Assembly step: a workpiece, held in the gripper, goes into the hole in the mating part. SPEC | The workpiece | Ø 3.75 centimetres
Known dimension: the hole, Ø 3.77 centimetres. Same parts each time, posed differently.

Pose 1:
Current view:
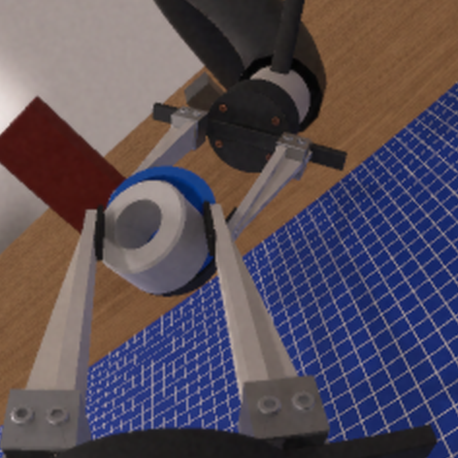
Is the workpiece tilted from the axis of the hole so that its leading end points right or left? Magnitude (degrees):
right, 19 degrees
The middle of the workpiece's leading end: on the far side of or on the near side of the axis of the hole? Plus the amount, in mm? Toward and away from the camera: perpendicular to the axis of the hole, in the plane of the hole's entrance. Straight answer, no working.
near side, 21.2 mm

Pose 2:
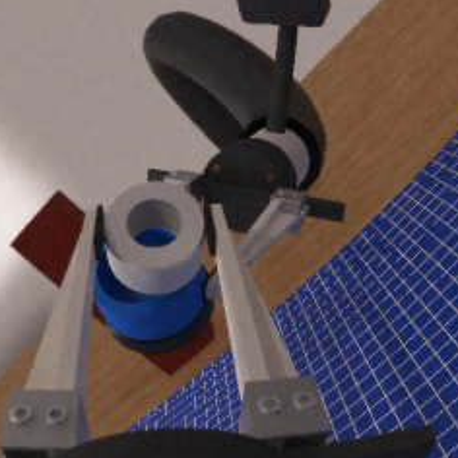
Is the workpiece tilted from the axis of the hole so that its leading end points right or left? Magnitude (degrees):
left, 8 degrees
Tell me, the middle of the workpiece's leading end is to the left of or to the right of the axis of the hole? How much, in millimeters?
right, 7.3 mm
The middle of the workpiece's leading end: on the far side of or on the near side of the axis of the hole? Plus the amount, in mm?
near side, 2.7 mm
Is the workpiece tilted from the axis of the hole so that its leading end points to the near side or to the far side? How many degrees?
far side, 14 degrees

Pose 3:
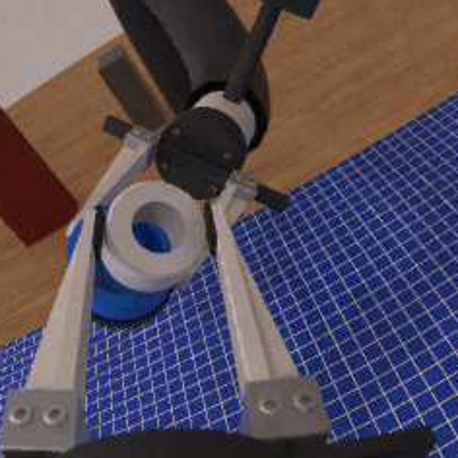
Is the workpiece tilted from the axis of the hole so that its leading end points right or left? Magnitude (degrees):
left, 8 degrees
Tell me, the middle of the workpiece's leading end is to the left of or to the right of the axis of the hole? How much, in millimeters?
right, 9.6 mm
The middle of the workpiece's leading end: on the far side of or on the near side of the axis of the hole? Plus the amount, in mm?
near side, 3.1 mm
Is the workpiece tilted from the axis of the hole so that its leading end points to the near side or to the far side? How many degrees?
far side, 4 degrees

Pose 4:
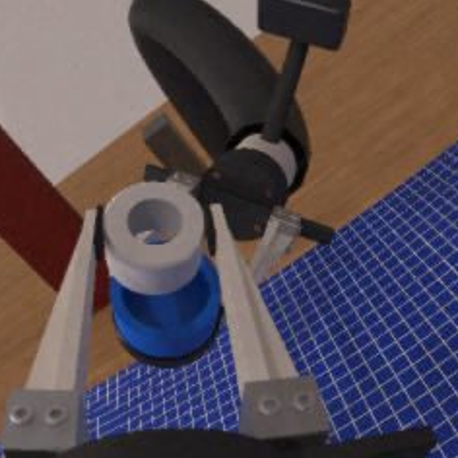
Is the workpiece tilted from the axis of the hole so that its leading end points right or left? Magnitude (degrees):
left, 4 degrees
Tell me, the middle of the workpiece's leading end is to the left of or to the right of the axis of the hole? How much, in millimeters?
left, 3.7 mm
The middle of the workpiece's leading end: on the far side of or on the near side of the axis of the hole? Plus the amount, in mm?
far side, 4.3 mm
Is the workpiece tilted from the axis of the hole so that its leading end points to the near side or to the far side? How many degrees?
0 degrees
